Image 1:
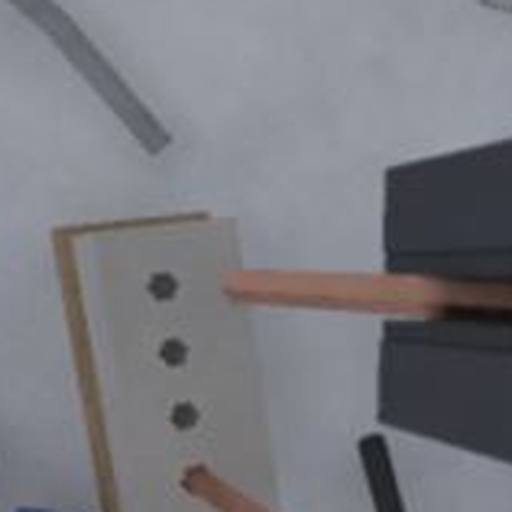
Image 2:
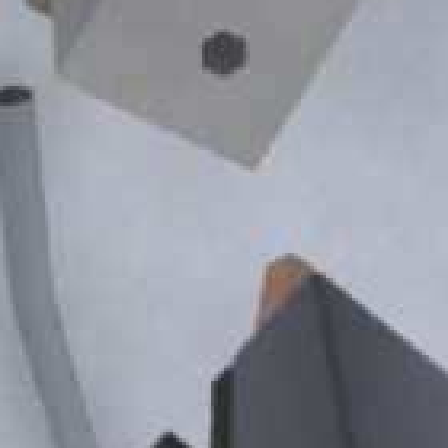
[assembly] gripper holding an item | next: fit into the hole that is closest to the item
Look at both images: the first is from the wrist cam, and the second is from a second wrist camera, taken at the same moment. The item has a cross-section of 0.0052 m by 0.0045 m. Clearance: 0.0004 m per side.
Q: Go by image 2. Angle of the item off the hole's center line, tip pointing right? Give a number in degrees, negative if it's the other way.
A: +8
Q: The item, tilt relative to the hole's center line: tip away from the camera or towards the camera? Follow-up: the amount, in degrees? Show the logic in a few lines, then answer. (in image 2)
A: Tip at (290, 277)
10 mm back along its center line: (285, 315)
If it were straight, that would be at (306, 333)
The difference has a component of 21.5 px towards the camera
At about 9.74 px/mm, that's 21.5 / 9.74 = 2.2 mm
Its rear end leans asin(2.2 / 10) = 13° that way, so its tip points away from the camera
So: 13° away
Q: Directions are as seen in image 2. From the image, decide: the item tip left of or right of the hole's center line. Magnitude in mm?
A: 0.6 mm right
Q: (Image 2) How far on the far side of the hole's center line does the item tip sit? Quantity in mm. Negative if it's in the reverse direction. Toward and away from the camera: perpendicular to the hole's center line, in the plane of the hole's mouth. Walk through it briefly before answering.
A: Image 2: tip at (290, 277), hole at (223, 54)
Image 1: tip at (235, 285), hole at (163, 286)
Let g be the gap along the axis, d the offset away from image 2's camera, and s the offset to the right in image 2
s ≈ 0.6 mm
In image 2 it looks 21.9 mm out along the axis: 0.4 g + 0.91 d = 21.9
In image 1 it looks 9.9 mm out along the axis: 0.23 g - 0.79 d - 0.57 s = 9.9
Solving: g = 50.7 mm, d = 1.8 mm
So: +1.8
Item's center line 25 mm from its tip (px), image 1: (345, 291)
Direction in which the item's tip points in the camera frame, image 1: [-0.71, -0.08, 0.70]
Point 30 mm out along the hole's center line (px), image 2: (254, 167)
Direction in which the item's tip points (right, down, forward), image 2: [0.12, -0.16, 0.98]
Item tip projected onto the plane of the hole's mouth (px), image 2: (231, 65)
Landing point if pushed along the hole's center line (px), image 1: (155, 283)
